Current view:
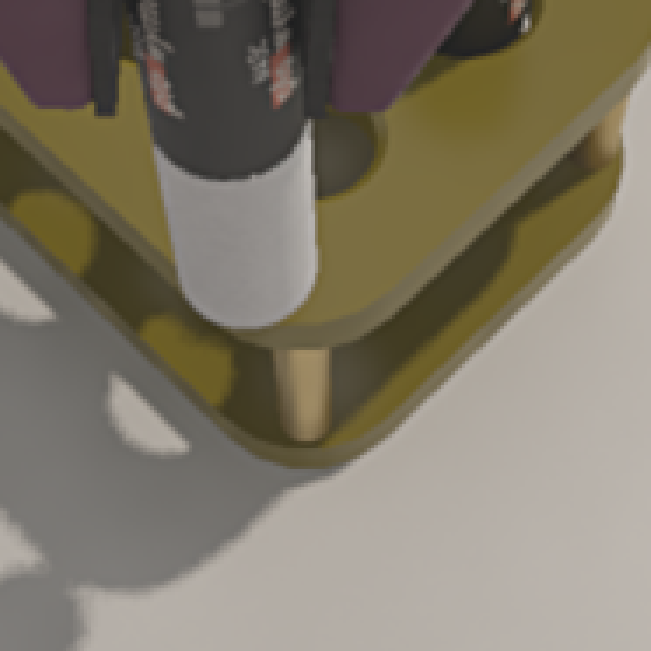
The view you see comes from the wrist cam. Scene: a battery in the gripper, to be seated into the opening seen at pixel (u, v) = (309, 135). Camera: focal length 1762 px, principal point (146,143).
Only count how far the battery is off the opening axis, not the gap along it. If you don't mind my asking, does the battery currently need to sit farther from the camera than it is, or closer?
farther
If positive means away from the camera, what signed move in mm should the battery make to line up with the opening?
+16.4 mm
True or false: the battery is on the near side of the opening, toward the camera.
True
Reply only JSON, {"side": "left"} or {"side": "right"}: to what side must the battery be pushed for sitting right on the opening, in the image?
{"side": "right"}
